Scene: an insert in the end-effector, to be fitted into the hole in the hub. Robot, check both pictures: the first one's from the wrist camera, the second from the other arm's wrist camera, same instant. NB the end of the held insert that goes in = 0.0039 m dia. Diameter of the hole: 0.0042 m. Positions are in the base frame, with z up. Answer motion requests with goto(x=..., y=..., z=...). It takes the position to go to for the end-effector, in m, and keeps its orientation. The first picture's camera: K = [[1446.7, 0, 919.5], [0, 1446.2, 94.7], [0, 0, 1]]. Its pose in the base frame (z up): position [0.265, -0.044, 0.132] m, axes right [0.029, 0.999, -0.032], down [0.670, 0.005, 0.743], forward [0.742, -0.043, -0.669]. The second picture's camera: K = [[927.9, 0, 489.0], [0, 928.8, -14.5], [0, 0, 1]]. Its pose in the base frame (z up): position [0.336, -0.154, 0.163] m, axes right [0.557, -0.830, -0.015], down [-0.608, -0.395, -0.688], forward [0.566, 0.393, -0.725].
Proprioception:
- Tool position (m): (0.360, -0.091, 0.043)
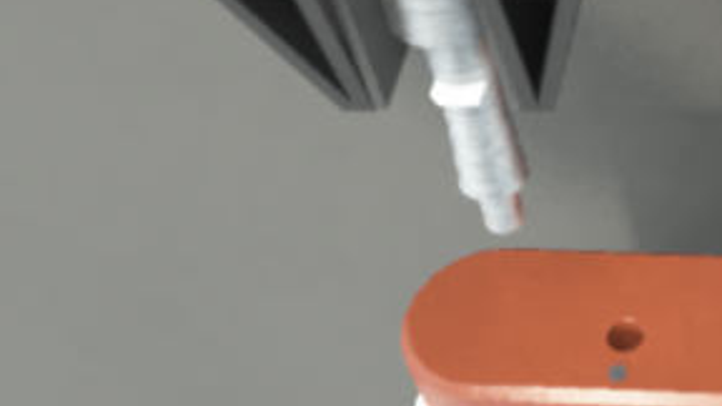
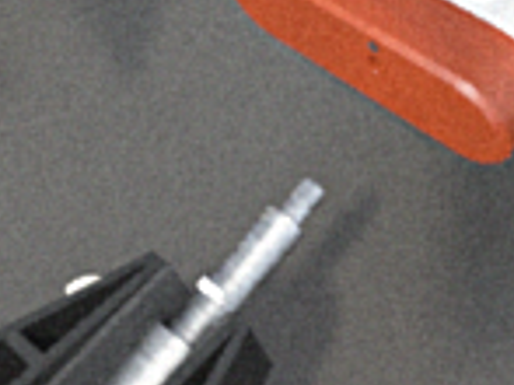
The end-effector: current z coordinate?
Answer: 0.043 m
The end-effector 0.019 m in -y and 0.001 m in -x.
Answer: goto(x=0.359, y=-0.110, z=0.043)
